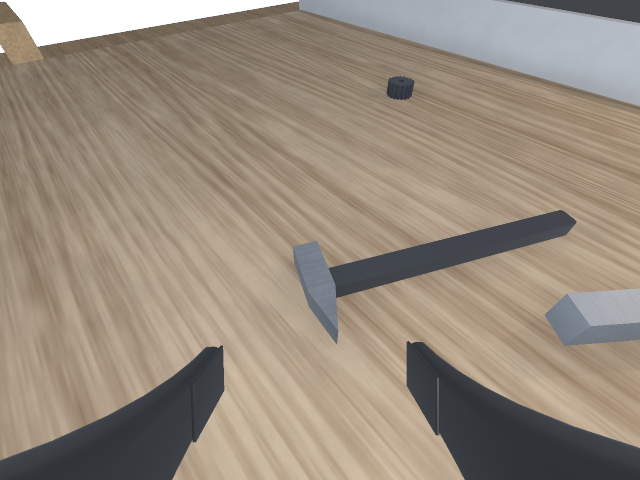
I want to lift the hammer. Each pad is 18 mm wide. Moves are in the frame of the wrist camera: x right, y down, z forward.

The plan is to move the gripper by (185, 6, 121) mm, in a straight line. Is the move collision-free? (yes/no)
no

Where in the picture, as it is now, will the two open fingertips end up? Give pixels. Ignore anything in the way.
(510, 311) and (600, 309)

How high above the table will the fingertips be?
13 mm
